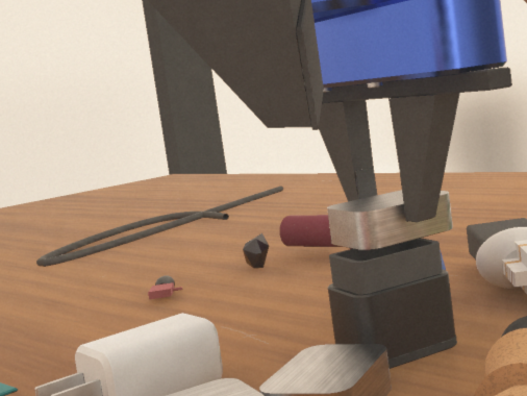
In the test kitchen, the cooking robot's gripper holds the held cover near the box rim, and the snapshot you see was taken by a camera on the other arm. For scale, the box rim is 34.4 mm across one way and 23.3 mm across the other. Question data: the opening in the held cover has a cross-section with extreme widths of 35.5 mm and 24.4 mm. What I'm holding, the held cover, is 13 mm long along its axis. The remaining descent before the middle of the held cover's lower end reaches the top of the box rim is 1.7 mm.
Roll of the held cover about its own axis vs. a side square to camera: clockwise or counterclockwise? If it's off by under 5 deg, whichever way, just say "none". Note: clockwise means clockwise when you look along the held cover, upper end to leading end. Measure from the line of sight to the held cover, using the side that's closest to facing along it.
counterclockwise
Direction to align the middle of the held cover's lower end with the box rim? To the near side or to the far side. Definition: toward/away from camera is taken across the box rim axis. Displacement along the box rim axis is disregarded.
near side
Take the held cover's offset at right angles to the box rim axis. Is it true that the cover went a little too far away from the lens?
Yes
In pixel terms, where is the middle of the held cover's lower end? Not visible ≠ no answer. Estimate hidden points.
x=392, y=235
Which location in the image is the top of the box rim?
x=384, y=248
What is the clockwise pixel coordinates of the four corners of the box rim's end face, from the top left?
x=325, y=255, x=407, y=235, x=443, y=242, x=357, y=263
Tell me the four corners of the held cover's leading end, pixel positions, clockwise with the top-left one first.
x=325, y=243, x=414, y=221, x=459, y=227, x=367, y=252
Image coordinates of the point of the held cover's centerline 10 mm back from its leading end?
x=389, y=208
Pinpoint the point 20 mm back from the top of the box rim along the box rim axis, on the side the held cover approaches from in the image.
x=376, y=192
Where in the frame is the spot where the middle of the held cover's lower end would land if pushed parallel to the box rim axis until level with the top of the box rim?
x=393, y=240
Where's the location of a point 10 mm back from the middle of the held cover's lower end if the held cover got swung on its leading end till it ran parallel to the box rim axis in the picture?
x=389, y=208
